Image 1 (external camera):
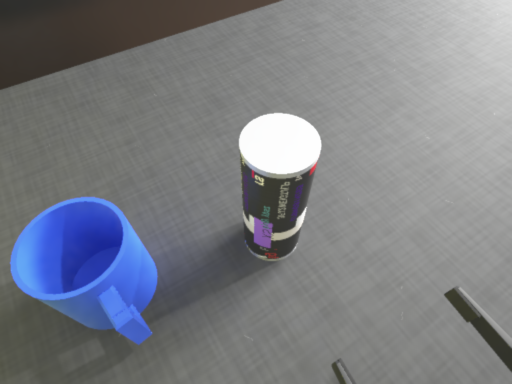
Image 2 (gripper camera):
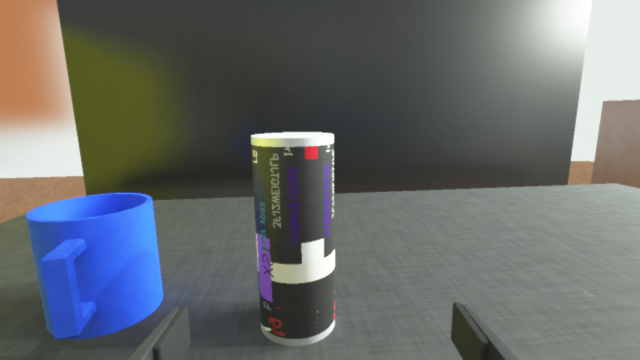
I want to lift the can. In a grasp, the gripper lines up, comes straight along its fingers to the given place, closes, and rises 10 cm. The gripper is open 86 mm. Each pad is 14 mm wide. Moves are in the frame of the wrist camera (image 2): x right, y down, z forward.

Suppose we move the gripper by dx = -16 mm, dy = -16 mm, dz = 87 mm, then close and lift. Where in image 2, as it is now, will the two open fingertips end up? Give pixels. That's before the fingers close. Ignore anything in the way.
(219, 233) and (367, 230)

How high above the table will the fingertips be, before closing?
80 mm

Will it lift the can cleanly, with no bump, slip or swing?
No

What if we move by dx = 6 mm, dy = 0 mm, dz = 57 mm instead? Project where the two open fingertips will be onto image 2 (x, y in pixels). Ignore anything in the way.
(245, 275) and (419, 272)

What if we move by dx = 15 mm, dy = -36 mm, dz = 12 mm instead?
(244, 210) and (480, 206)
